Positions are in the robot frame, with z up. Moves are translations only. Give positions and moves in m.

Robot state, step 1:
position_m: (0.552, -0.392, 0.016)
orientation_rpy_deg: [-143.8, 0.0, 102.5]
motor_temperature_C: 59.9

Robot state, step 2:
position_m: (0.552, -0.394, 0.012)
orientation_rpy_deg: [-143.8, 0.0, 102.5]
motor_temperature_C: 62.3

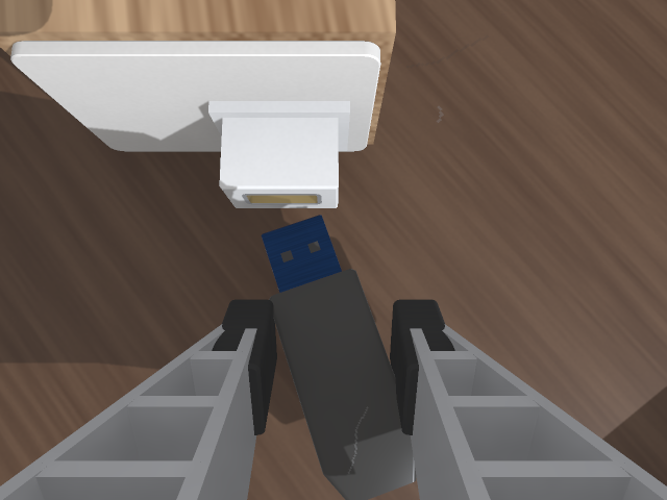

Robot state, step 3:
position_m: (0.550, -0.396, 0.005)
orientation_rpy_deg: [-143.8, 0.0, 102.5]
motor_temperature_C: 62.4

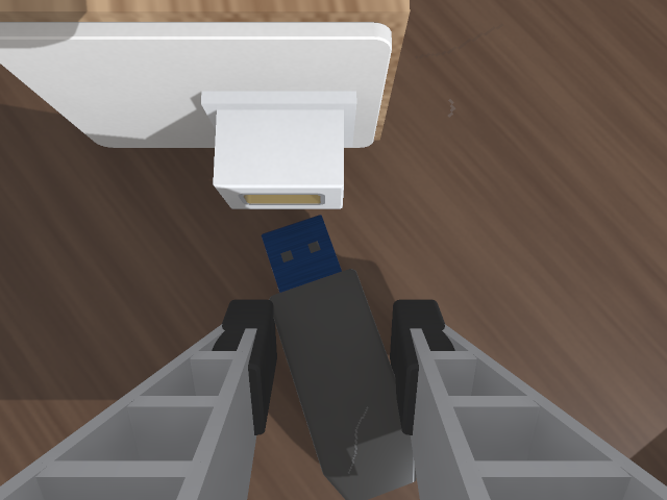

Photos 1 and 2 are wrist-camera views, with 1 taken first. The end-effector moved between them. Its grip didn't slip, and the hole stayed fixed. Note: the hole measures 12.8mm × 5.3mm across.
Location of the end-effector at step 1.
(0.552, -0.392, 0.016)
